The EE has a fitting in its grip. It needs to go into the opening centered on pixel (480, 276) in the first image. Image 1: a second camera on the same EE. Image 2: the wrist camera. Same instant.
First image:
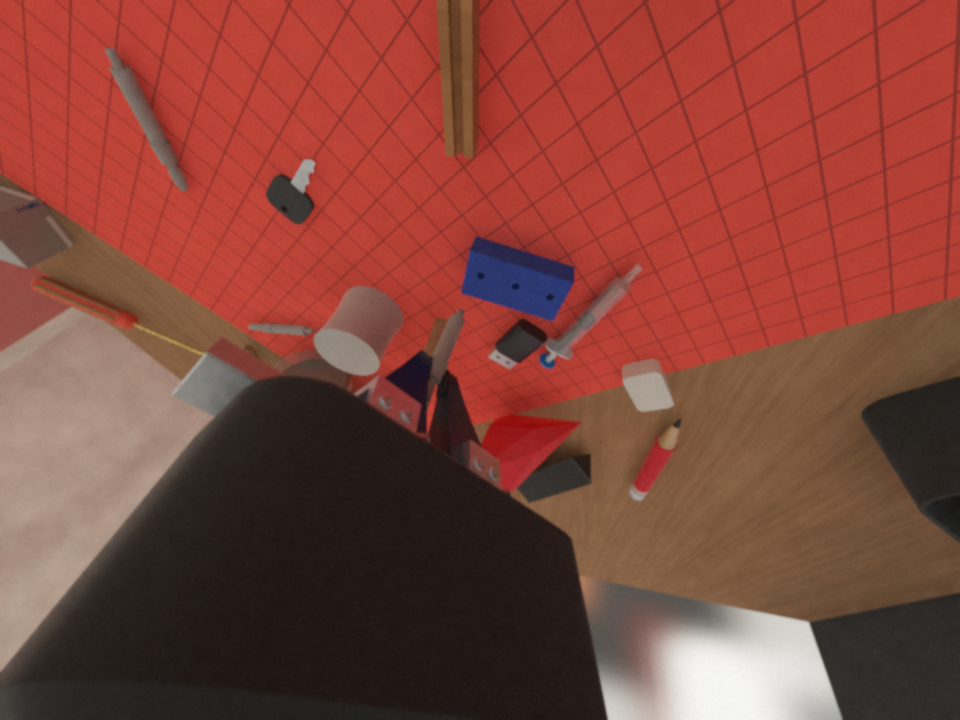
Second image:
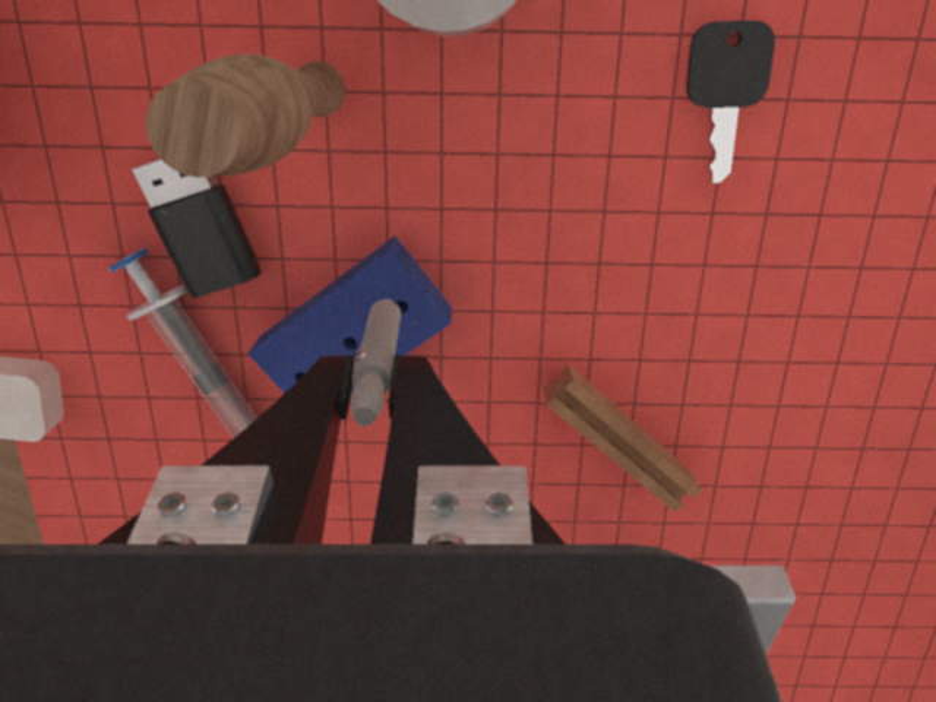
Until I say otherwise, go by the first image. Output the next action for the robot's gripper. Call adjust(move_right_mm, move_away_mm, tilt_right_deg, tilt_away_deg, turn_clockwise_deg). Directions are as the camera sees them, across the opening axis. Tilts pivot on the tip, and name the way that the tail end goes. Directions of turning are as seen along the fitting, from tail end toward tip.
adjust(3.4, -8.4, 2, 0, 0)
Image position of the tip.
(460, 311)
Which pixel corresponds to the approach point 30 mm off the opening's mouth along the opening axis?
(468, 311)
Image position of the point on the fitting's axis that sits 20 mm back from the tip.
(449, 338)
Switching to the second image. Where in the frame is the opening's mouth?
(401, 307)
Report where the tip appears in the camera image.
(387, 305)
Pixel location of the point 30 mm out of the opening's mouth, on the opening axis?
(391, 348)
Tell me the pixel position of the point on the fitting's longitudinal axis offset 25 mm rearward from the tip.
(379, 342)
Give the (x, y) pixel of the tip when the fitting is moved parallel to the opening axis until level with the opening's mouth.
(395, 278)
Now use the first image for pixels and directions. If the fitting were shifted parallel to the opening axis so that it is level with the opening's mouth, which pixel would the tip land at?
(470, 285)
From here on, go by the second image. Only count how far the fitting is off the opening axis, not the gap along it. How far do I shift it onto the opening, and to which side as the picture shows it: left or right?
4 mm to the right
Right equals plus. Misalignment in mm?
-4 mm
